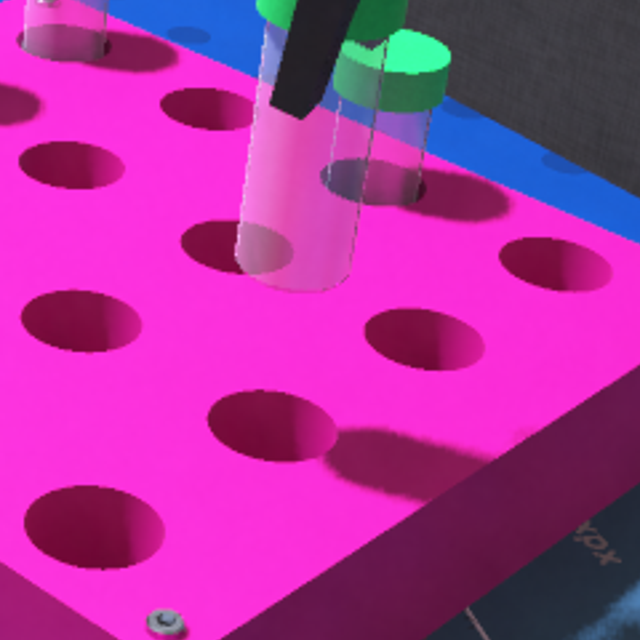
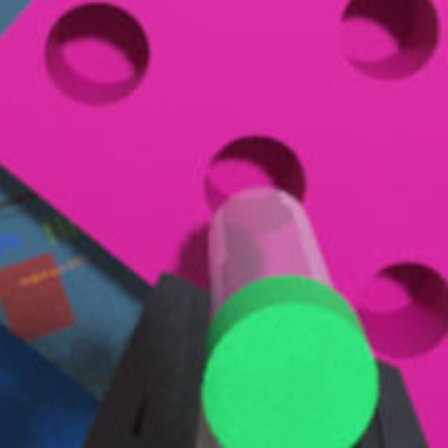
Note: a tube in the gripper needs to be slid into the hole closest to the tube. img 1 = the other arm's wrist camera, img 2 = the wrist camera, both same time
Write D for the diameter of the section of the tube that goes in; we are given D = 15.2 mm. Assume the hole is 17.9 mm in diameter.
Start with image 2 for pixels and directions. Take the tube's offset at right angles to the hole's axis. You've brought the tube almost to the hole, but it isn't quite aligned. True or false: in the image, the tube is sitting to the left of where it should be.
True
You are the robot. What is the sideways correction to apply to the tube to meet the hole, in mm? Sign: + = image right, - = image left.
+0.9 mm
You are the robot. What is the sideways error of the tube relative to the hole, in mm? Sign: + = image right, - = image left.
-0.9 mm
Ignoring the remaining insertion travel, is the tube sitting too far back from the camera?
No.
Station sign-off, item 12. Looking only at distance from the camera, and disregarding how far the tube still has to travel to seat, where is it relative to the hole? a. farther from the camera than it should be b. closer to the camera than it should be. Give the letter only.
b
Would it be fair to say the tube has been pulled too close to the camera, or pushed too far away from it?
pulled
